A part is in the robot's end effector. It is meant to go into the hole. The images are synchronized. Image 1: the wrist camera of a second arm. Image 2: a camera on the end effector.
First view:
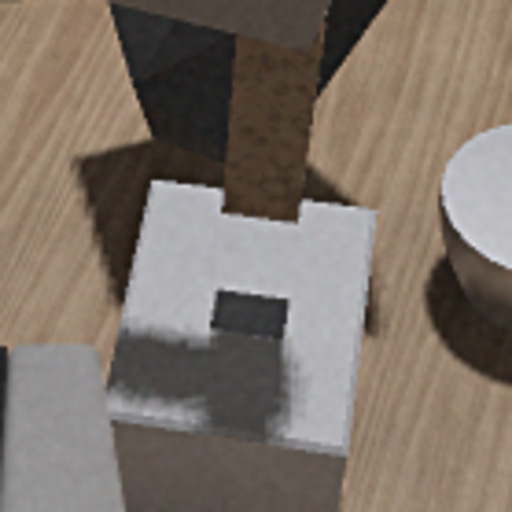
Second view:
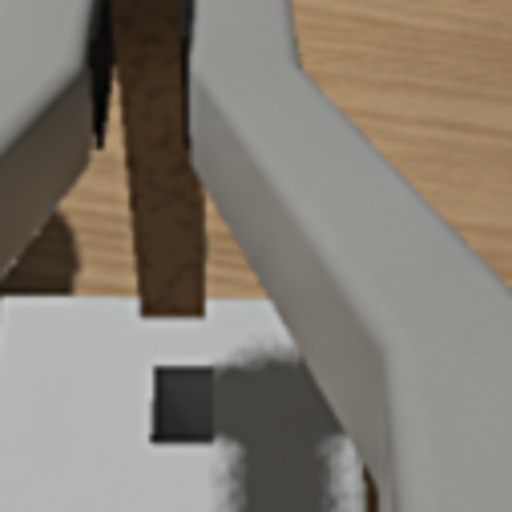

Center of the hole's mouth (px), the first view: (249, 314)
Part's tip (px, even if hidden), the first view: (262, 201)
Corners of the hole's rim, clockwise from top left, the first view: (216, 288), (290, 299), (283, 339), (209, 328)
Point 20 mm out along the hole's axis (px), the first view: (259, 231)
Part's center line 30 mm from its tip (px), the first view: (279, 53)
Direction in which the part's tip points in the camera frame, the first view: [0.04, 0.65, 0.76]
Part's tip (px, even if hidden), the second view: (174, 283)
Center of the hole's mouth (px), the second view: (182, 404)
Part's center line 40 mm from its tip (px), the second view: (158, 60)
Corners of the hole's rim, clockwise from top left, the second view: (154, 366), (214, 366), (212, 444), (149, 443)
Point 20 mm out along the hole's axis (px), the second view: (176, 315)
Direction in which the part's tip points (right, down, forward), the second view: [0.04, 0.78, 0.62]
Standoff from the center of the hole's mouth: 26.7 mm
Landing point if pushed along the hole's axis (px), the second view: (182, 404)
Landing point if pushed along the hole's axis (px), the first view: (250, 314)
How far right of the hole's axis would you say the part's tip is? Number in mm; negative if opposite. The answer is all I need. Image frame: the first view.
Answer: 0.0
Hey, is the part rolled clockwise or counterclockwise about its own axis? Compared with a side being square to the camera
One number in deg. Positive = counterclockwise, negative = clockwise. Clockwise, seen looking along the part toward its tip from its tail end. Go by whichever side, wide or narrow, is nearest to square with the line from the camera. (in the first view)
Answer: -2
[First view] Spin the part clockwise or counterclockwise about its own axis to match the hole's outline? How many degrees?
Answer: 0°
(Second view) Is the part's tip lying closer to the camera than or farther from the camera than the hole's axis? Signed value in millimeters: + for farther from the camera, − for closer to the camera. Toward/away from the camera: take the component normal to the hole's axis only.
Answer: 0.0
